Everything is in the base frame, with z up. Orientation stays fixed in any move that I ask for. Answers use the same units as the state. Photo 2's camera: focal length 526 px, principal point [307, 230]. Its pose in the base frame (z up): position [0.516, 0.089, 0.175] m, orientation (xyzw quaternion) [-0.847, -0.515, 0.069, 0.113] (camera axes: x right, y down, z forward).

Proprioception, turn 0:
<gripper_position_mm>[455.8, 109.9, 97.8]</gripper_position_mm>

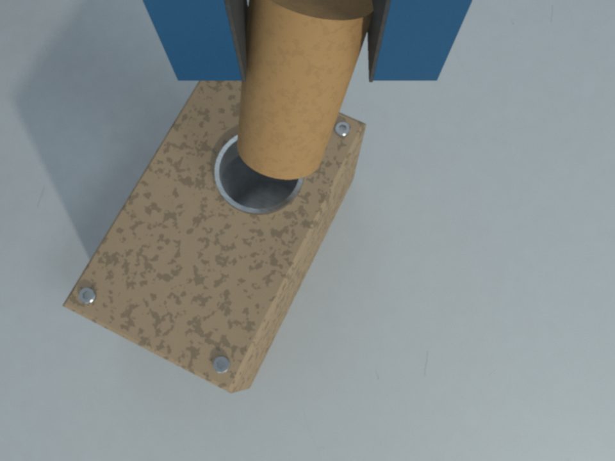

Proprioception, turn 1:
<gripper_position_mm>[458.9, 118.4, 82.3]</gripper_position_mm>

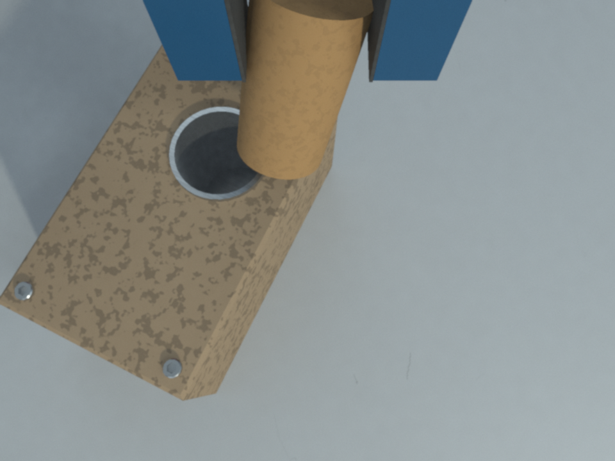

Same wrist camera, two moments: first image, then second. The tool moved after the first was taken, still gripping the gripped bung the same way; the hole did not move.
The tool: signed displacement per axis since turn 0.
[3.1, 8.5, -15.5]
